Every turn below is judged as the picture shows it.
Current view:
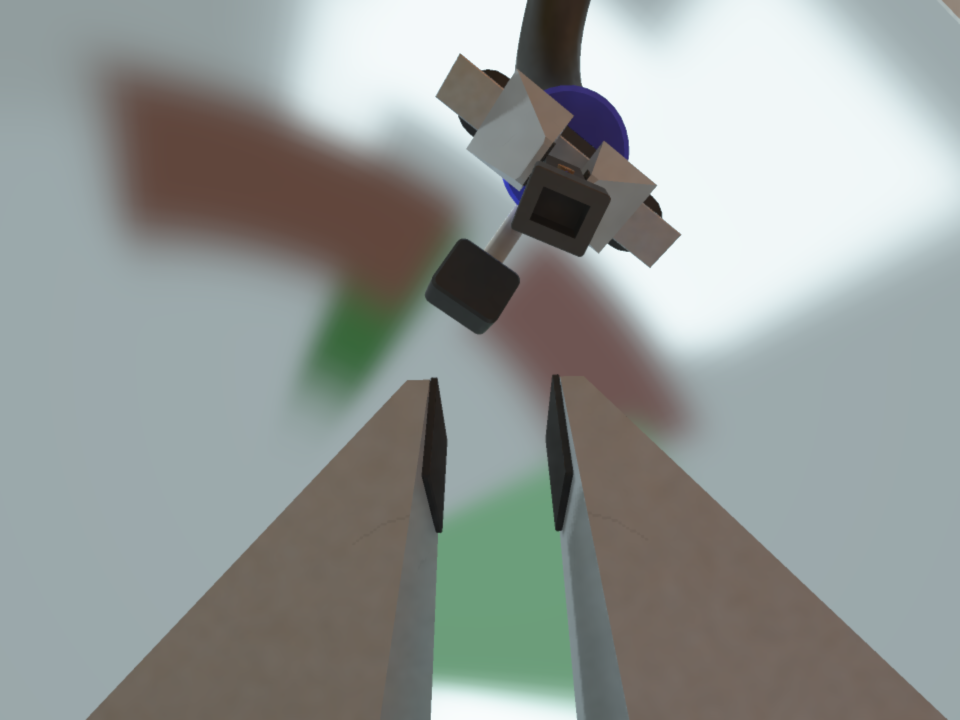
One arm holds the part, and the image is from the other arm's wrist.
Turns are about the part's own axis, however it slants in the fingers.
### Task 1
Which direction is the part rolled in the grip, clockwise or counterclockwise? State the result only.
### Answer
Counterclockwise
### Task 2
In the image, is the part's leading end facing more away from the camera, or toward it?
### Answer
Toward
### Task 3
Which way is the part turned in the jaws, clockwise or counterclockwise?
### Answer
Counterclockwise
